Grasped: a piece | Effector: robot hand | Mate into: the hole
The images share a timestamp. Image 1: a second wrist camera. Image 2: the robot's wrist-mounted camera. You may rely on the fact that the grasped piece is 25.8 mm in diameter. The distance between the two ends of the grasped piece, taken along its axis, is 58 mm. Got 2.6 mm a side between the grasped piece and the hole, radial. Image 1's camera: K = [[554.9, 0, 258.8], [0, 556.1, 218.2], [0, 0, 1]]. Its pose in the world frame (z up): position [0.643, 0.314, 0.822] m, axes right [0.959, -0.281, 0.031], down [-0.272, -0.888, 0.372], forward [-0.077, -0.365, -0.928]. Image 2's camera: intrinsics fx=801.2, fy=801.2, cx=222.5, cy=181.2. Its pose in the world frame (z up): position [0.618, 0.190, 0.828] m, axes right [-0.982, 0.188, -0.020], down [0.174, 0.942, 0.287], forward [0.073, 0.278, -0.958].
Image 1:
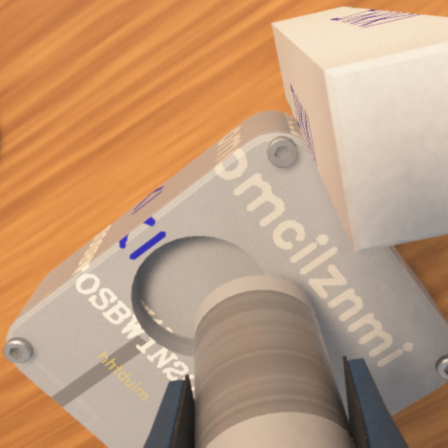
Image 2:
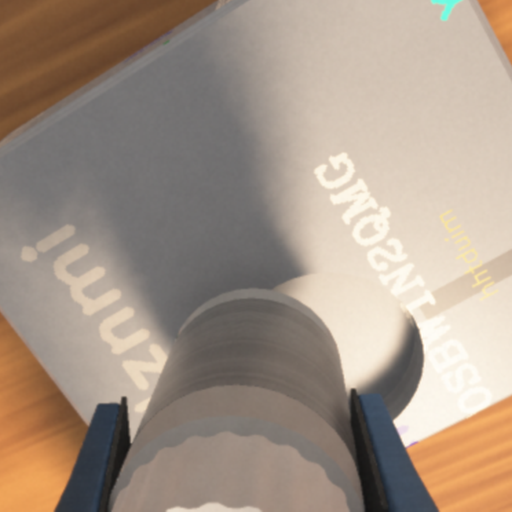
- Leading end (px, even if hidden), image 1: [253, 319]
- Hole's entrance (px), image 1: [200, 299]
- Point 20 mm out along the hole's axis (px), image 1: [193, 352]
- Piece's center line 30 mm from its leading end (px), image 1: [271, 433]
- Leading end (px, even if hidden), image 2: [255, 366]
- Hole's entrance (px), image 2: [326, 362]
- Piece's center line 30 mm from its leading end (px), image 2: [243, 466]
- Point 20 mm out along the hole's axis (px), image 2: [342, 436]
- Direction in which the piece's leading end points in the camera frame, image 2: [0.09, -0.16, 0.98]
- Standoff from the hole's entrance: 6.3 mm
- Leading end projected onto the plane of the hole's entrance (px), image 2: [255, 346]
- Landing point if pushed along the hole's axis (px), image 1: [253, 304]

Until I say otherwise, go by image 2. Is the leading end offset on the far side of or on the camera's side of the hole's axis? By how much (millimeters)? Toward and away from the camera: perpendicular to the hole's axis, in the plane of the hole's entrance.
Camera's side, 4.2 mm

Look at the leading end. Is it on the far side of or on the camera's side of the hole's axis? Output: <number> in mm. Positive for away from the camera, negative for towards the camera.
-4.2

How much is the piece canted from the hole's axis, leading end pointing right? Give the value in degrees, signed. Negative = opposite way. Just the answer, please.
3

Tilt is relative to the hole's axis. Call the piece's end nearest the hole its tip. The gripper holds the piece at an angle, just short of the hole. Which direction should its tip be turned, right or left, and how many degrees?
Left, 3 degrees

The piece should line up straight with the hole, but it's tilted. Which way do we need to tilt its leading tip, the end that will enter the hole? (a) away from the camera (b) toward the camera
b

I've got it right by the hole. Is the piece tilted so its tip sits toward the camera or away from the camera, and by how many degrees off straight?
Tip away from the camera, 8°

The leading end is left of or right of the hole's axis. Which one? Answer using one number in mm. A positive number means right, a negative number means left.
-11.1

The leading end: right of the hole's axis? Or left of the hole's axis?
Left

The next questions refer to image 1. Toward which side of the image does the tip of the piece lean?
Left
